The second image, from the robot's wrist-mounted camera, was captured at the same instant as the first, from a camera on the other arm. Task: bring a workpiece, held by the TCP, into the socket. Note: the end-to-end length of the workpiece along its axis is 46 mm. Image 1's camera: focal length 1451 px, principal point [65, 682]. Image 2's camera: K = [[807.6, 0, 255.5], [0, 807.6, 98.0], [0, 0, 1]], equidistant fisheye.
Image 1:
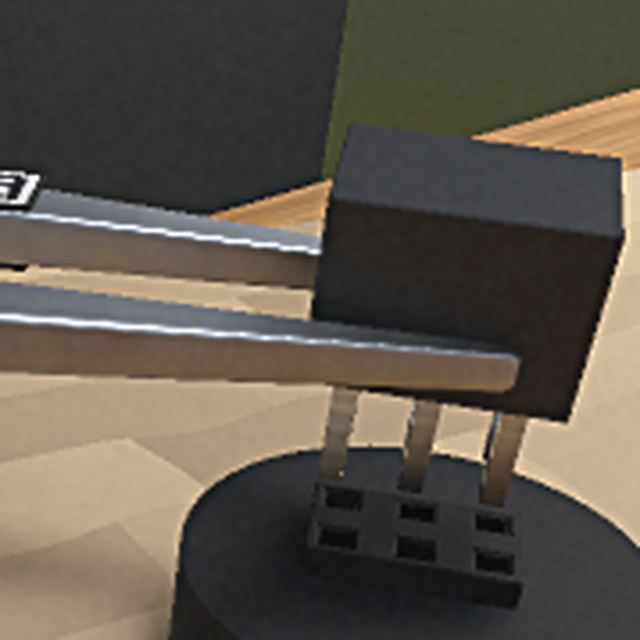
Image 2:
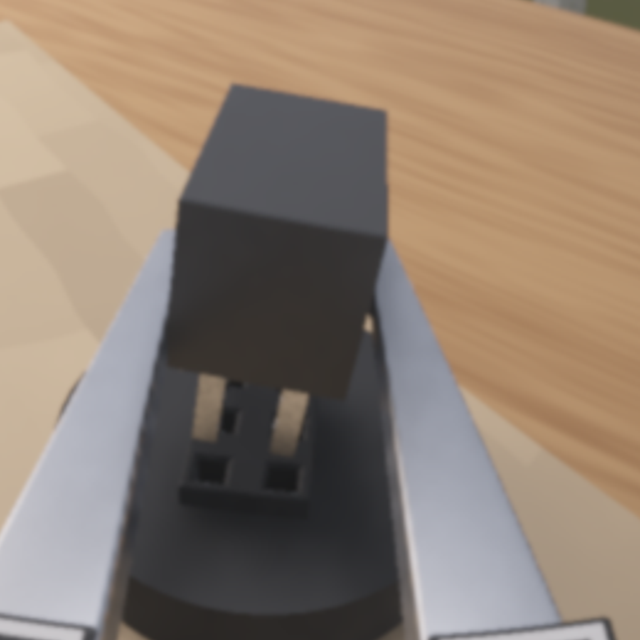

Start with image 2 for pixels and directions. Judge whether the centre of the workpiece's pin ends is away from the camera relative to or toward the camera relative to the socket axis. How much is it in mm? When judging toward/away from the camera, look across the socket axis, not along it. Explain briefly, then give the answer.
Image 2: tip at [255, 387], socket at [255, 422]
Image 1: tip at [413, 463], socket at [415, 529]
Let g be the gap along the axis, d the offset away from image 2's camera, and s the offset to the right in image 2
s ≈ -0.3 mm
In image 2 it looks 5.9 mm out along the axis: 0.69 g + 0.72 d = 5.9
In image 1 it looks -2.5 mm across the axis (right is positive): 0.99 d + 0.16 s = -2.5
Solving: g = 11.1 mm, d = -2.5 mm
Final answer: Toward, 2.5 mm
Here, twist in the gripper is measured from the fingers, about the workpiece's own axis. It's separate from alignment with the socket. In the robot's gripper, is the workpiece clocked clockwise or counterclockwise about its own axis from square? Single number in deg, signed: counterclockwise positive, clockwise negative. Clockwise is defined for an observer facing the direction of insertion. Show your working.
Across its tip, its midline runs from [209, 378] to [301, 396]
Square in the fingers, that would run from [208, 382] to [301, 392]
So it's rolled about 6° clockwise
Final answer: -6
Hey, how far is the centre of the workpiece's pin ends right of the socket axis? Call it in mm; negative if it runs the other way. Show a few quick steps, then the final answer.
Tip at [255, 387], socket at [255, 422]
Gap along the axis ≈ 11.2 mm
Pushed straight in, it lands at [253, 432]
Its miss has a component of 1.9 px left
Scale that way ≈ 5.71 px/mm
Offset = 1.9 / 5.71 = 0.3 mm
Final answer: -0.3
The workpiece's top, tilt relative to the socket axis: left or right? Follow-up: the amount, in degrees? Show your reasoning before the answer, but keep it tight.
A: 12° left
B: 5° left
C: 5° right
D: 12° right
Tip at [255, 387]
30 mm back along its center line: [281, 241]
If it were straight, that would be at [262, 239]
The difference has a component of 19.1 px right
At about 6.89 px/mm, that's 19.1 / 6.89 = 2.8 mm
Its top leans asin(2.8 / 30) = 5° that way, so its tip points left
Final answer: C
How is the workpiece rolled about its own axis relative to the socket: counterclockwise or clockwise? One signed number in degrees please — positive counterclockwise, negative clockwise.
-2
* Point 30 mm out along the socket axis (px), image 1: [456, 352]
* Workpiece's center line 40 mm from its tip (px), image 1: [470, 215]
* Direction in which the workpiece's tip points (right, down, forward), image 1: [-0.03, 0.73, 0.68]
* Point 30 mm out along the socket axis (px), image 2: [262, 290]
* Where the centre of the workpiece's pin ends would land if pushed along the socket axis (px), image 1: [399, 526]
